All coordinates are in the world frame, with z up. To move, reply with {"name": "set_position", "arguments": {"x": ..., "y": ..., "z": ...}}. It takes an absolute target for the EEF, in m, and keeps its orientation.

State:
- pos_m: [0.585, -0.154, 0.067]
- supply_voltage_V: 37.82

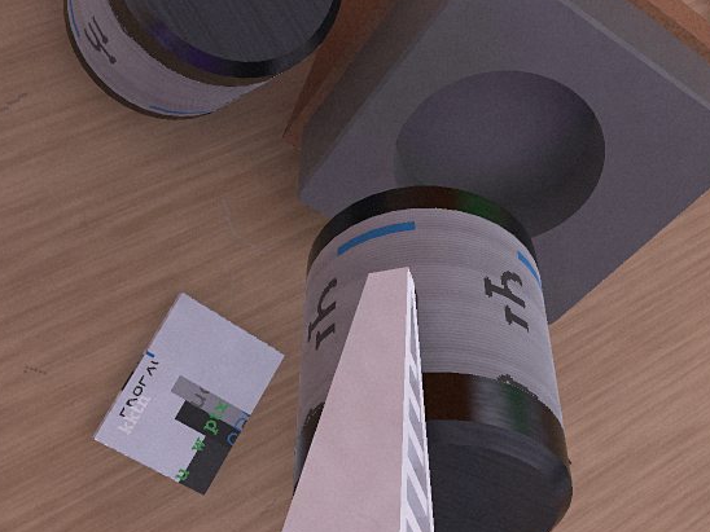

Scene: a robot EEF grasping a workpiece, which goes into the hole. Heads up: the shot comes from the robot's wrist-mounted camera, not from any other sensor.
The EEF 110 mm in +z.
{"name": "set_position", "arguments": {"x": 0.585, "y": -0.154, "z": 0.177}}
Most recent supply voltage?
37.82 V
